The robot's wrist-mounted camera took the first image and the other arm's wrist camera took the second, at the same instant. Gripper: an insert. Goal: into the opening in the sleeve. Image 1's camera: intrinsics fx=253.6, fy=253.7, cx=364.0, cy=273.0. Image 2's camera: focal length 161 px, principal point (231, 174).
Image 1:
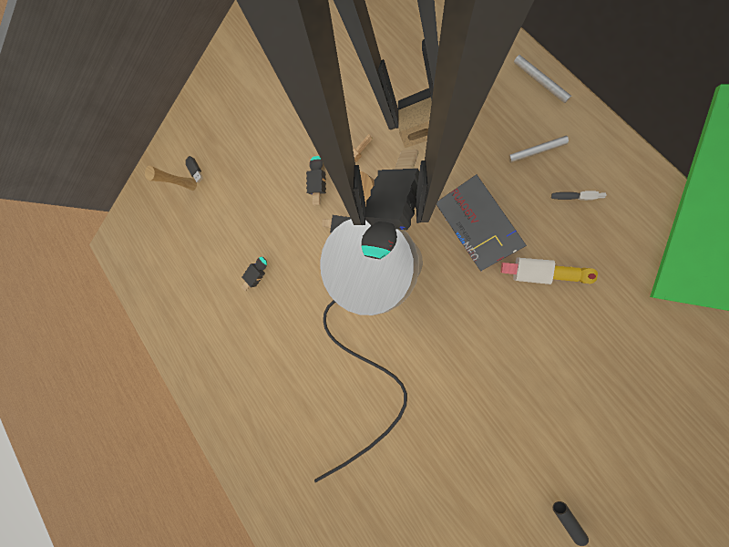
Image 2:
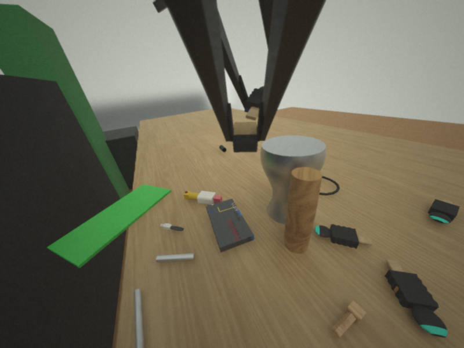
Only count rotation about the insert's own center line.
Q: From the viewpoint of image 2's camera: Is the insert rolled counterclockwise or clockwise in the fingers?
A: Clockwise
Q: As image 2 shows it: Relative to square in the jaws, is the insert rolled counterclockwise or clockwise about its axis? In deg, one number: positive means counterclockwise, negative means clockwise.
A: -24
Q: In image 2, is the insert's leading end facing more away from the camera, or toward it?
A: Toward
